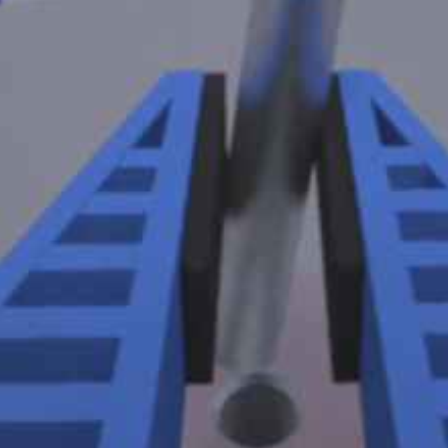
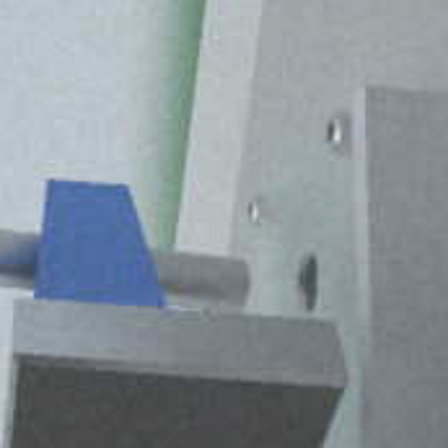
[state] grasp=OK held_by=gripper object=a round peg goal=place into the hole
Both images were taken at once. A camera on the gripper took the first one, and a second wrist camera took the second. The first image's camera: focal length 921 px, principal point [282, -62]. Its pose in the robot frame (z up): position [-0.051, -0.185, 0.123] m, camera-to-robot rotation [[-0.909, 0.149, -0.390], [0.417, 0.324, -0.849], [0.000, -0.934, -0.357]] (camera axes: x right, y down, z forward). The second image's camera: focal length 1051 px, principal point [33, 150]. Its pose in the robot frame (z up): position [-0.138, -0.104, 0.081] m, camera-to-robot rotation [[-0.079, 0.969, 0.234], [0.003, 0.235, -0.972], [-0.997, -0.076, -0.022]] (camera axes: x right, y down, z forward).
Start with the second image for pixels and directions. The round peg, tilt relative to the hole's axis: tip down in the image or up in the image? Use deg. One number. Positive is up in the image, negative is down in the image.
-3
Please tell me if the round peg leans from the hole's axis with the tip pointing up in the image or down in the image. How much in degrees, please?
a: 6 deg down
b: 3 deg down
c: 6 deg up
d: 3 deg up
b
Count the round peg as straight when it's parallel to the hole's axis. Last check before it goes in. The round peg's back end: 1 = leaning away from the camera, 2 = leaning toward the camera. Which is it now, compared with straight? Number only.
2
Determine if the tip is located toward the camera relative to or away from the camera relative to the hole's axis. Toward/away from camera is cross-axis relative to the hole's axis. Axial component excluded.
away
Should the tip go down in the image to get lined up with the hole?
no
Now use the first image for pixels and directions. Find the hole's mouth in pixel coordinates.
[257, 409]
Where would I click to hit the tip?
[241, 340]
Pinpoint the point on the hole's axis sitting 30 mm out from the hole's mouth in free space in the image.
[255, 196]
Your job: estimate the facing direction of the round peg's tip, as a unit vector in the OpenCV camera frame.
[-0.14, 0.90, 0.42]
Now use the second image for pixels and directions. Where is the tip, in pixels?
[239, 286]
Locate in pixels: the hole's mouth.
[307, 283]
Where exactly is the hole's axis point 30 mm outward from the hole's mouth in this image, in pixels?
[117, 269]
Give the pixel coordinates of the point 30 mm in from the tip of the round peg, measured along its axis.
[54, 263]
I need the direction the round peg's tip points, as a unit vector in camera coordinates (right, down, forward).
[0.98, 0.14, 0.17]
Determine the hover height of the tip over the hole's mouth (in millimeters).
10 mm
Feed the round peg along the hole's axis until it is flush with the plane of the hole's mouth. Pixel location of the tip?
[304, 291]
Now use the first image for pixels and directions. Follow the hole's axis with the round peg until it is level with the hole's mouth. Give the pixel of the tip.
[242, 409]
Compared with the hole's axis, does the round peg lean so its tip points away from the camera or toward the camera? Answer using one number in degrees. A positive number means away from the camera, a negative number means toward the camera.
5
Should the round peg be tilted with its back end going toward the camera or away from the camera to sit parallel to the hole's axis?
away
